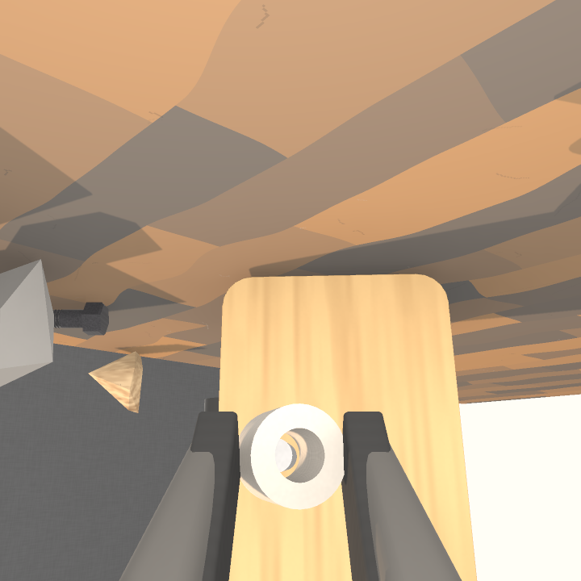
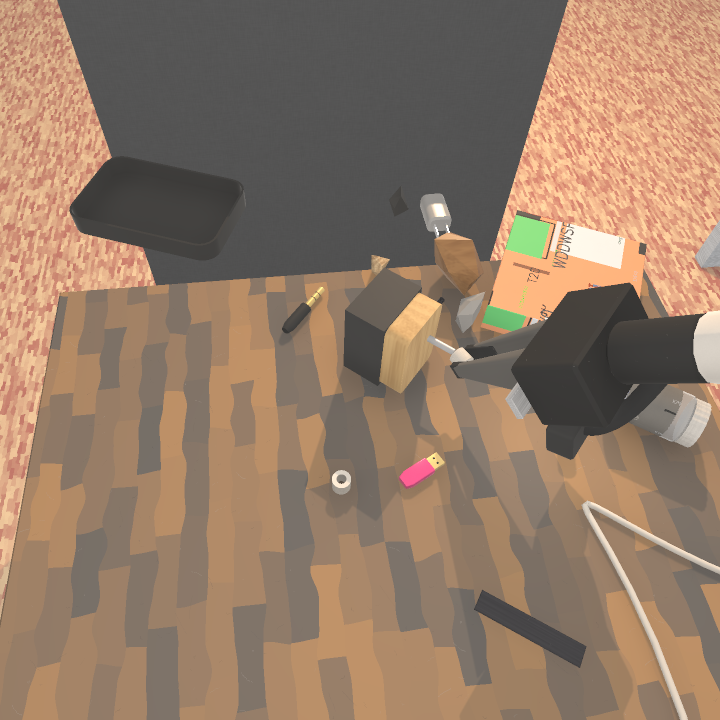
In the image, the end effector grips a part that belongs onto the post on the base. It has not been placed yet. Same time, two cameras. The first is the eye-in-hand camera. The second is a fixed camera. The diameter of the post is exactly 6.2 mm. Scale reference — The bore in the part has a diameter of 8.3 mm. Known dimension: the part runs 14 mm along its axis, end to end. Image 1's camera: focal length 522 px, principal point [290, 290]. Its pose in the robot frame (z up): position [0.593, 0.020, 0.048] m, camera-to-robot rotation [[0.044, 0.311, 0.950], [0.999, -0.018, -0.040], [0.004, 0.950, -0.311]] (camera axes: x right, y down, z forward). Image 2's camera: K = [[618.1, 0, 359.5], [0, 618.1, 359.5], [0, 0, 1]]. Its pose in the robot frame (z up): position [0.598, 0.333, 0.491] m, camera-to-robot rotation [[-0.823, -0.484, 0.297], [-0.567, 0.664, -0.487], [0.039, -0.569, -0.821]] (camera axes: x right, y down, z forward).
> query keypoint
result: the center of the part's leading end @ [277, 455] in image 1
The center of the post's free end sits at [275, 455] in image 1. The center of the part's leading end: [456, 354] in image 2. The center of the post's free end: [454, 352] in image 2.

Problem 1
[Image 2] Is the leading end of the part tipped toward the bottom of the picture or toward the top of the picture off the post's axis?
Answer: Up
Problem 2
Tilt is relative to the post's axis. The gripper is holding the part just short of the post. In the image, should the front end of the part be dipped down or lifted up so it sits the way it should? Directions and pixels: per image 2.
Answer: down
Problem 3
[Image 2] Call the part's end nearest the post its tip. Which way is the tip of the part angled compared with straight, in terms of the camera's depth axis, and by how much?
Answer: Away from the camera, 11.8°
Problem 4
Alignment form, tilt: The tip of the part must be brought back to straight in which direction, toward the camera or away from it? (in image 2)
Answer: The tip must be brought back 11.8° toward the camera.
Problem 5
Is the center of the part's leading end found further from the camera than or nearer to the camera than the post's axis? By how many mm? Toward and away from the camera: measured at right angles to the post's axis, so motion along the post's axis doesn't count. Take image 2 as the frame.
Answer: 0.3 mm nearer
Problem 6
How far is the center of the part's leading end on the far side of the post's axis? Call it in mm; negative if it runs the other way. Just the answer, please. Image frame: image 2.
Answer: -0.3
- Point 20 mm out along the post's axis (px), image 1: [266, 453]
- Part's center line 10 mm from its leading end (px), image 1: [293, 455]
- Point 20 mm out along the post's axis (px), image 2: [473, 363]
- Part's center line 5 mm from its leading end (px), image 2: [460, 357]
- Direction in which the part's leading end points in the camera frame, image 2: [-0.60, -0.67, 0.45]
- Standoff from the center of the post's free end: 2.6 mm
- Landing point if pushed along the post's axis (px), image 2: [453, 352]
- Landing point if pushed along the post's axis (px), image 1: [278, 455]
